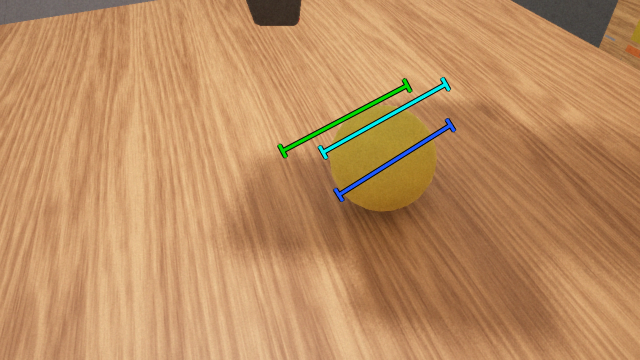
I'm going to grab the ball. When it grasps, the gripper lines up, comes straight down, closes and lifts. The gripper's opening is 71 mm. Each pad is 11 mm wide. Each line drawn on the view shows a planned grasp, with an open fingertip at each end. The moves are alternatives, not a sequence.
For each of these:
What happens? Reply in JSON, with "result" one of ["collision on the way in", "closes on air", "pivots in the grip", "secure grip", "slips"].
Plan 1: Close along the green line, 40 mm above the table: {"result": "slips"}
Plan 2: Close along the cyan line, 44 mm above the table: {"result": "slips"}
